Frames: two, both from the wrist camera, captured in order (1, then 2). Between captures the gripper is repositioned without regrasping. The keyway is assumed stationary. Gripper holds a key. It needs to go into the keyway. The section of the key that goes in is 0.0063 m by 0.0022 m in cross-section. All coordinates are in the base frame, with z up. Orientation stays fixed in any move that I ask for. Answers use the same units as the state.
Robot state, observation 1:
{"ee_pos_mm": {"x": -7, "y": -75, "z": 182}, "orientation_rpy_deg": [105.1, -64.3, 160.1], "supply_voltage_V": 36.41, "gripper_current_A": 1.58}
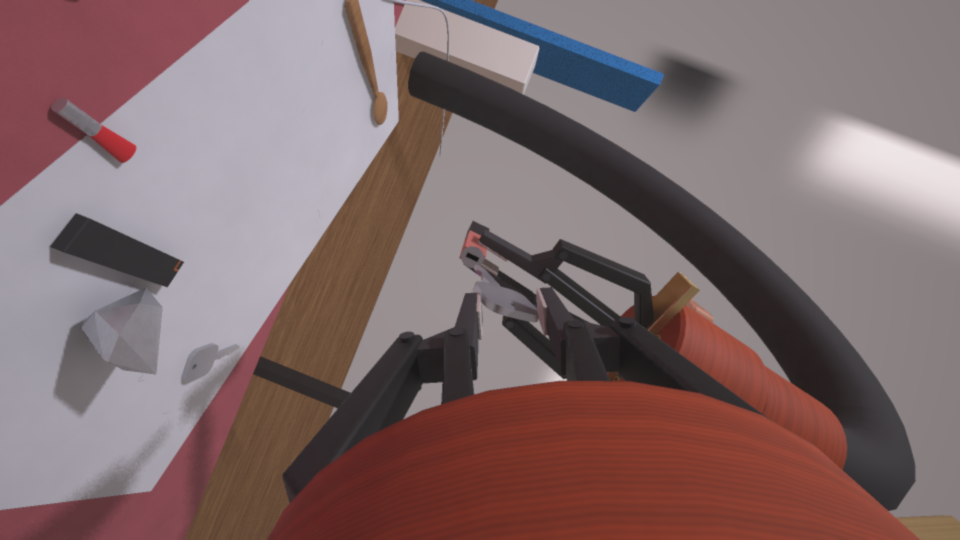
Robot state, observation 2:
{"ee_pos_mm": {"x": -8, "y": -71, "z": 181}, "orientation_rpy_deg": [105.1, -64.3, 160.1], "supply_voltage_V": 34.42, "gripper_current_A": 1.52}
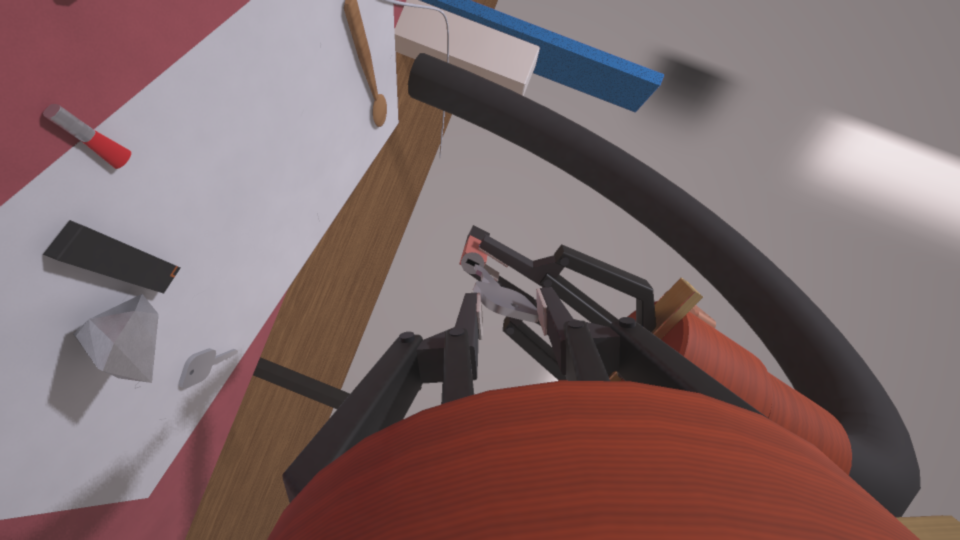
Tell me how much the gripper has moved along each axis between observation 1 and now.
{"x": -1, "y": 4, "z": -1}
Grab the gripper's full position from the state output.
{"x": -8, "y": -71, "z": 181}
